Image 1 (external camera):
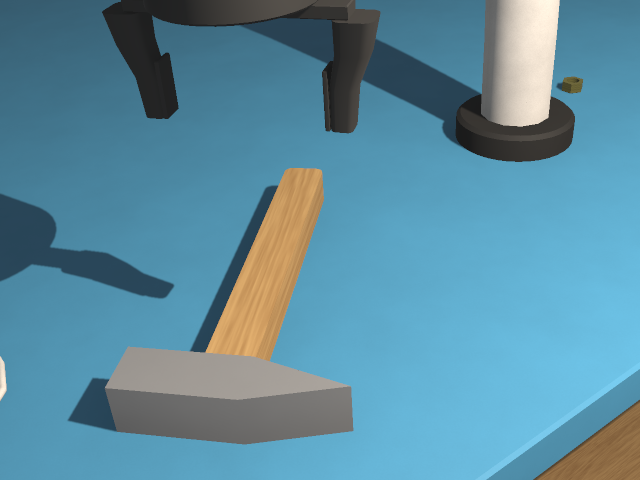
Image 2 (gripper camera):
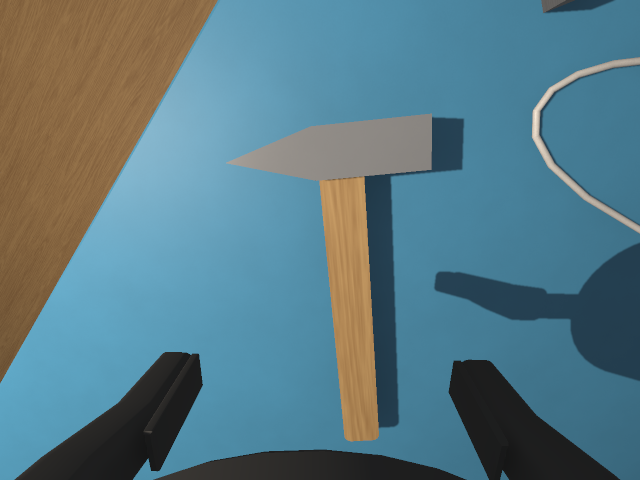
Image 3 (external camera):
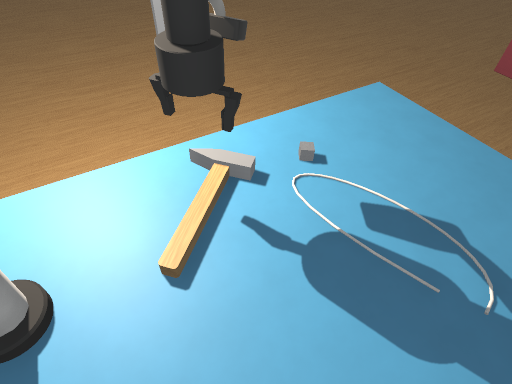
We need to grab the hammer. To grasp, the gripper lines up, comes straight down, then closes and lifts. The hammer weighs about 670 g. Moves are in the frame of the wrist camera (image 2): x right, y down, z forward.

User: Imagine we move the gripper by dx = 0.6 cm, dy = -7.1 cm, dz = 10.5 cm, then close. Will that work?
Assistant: Yes

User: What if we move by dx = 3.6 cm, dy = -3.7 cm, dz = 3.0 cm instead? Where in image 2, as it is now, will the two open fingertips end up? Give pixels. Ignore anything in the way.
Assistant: (317, 245) and (511, 249)

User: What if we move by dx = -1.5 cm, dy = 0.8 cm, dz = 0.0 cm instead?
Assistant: (154, 395) and (402, 402)

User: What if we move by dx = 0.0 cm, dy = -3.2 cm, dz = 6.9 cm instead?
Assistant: (249, 254) and (396, 257)

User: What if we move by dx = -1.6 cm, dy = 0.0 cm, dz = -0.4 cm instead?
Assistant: (141, 374) and (400, 382)

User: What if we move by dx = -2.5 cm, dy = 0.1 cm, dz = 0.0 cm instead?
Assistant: (120, 371) and (367, 378)

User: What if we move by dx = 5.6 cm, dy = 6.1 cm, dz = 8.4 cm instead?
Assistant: (354, 417) and (490, 421)

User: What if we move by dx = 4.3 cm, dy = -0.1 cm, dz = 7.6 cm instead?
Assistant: (332, 312) and (475, 315)
